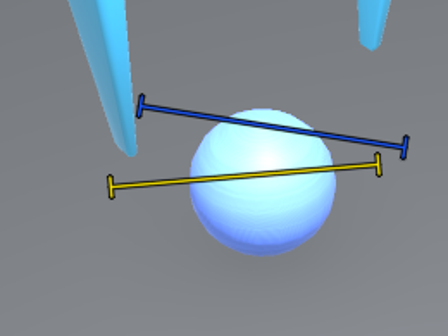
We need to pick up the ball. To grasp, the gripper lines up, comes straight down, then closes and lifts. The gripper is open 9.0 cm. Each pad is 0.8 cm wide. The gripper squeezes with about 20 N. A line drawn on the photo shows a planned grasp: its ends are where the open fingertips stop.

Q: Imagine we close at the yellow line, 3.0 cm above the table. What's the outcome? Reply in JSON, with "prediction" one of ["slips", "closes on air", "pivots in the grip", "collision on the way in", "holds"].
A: {"prediction": "holds"}
